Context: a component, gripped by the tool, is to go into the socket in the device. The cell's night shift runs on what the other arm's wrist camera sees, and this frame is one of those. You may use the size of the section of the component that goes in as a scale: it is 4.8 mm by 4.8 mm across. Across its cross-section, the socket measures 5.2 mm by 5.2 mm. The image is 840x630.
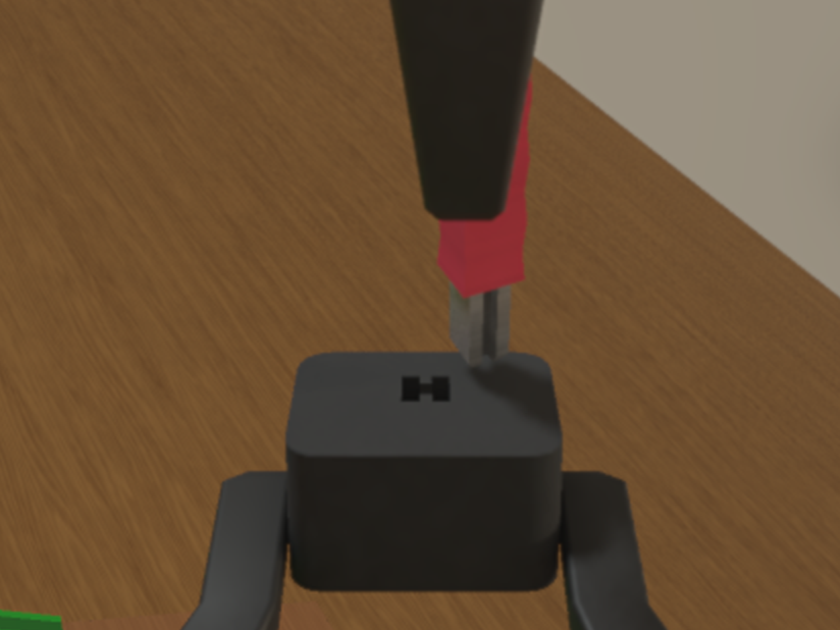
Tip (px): [478, 352]
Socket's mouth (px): [425, 388]
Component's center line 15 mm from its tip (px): [481, 240]
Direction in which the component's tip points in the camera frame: [0.00, 0.87, 0.49]
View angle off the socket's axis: 59°
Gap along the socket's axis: 2 mm
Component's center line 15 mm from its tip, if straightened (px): [480, 225]
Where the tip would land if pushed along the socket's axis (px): [478, 370]
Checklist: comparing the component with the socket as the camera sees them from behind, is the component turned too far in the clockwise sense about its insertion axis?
No
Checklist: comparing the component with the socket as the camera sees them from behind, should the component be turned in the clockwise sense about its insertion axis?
Yes
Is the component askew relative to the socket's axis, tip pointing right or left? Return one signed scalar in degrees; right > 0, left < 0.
0
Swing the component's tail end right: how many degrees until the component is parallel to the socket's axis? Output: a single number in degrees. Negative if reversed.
0
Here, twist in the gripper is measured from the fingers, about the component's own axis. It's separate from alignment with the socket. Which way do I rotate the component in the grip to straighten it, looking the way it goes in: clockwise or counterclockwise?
clockwise
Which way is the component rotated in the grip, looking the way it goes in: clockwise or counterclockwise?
counterclockwise
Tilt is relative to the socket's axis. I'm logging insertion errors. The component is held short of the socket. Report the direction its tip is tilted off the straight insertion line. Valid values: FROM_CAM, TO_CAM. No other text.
FROM_CAM
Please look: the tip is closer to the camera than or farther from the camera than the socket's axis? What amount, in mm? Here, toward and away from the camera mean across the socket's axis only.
Farther, 4 mm
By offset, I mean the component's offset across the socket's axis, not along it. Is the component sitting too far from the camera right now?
Yes
